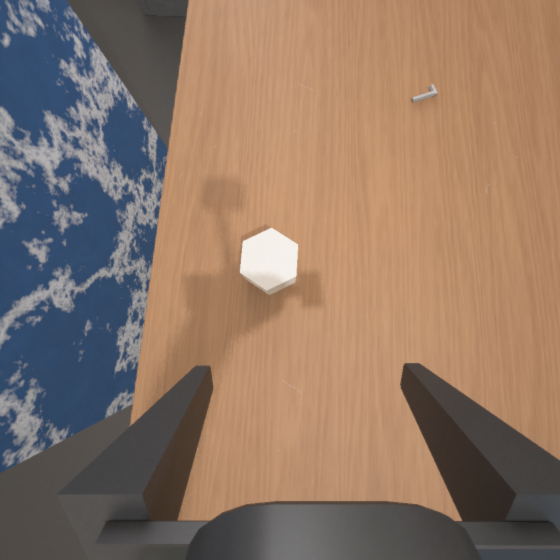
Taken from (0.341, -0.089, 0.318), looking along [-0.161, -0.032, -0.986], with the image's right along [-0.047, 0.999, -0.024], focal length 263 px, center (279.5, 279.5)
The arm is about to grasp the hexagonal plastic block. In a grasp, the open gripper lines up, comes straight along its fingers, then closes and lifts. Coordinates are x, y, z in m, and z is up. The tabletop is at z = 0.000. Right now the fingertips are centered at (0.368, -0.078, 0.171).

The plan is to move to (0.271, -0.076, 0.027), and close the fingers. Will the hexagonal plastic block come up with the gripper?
No.
